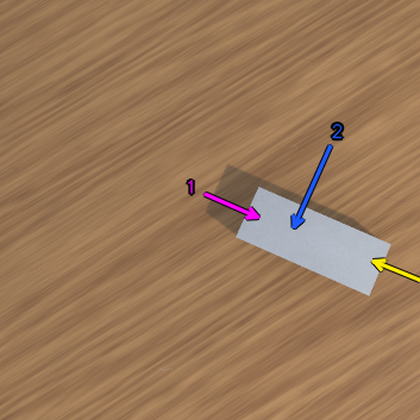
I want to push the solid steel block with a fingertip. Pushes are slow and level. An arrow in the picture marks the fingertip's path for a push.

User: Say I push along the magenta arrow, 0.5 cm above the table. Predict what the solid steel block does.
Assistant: It slides along with almost no turn.
